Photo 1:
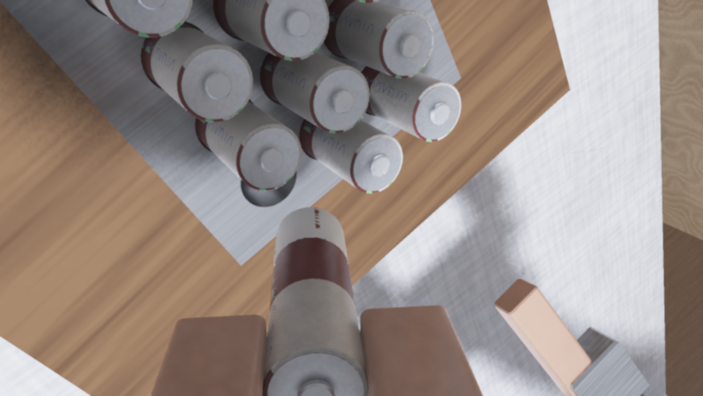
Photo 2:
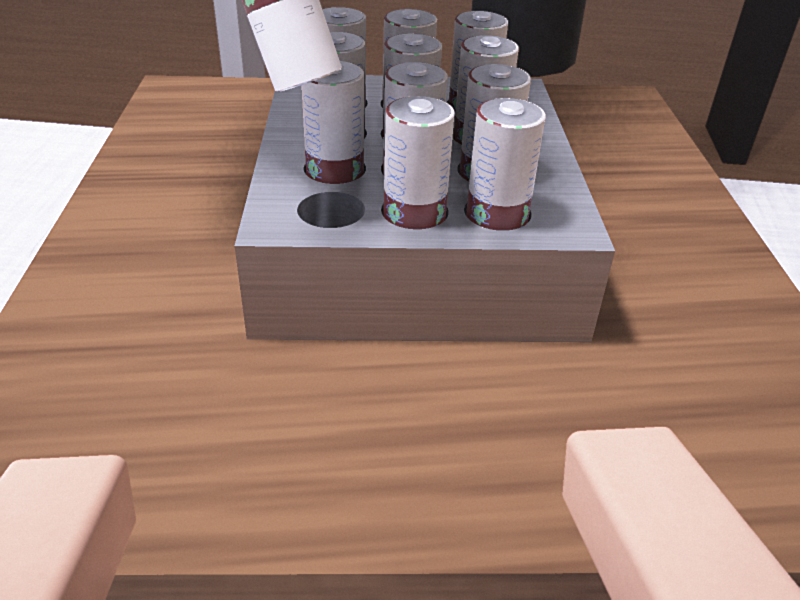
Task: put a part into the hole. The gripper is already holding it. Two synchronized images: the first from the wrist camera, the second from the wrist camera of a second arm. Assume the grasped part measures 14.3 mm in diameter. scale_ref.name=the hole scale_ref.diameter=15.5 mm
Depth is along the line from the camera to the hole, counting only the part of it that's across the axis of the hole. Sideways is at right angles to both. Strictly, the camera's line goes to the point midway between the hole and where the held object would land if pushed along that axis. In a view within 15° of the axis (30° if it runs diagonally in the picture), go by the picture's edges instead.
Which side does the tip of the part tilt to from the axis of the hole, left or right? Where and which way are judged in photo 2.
right

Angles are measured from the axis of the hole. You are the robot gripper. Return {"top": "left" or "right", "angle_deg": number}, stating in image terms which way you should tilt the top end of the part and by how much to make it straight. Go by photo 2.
{"top": "right", "angle_deg": 18}

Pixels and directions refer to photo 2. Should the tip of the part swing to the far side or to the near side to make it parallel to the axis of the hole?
far side

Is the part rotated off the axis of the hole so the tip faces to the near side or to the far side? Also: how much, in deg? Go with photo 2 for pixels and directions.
near side, 20°

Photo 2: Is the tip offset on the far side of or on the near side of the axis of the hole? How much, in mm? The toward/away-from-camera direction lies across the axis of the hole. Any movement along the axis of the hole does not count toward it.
far side, 1.3 mm

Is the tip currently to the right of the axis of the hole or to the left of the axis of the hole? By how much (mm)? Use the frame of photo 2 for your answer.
left, 3.6 mm

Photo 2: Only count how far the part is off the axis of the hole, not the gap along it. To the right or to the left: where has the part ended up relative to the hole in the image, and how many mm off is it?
To the left, 3.6 mm
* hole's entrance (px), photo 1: [269, 179]
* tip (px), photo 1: [310, 237]
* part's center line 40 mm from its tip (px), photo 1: [314, 349]
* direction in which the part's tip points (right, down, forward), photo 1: [-0.08, -0.35, 0.93]
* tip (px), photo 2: [309, 80]
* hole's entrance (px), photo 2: [331, 209]
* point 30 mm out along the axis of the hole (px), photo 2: [327, 82]
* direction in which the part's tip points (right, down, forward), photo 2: [0.31, 0.89, 0.34]
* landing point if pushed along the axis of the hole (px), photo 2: [315, 206]
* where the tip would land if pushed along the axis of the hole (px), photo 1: [255, 185]

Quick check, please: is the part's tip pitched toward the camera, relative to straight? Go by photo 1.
No

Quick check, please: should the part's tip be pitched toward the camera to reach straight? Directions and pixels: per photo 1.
Yes
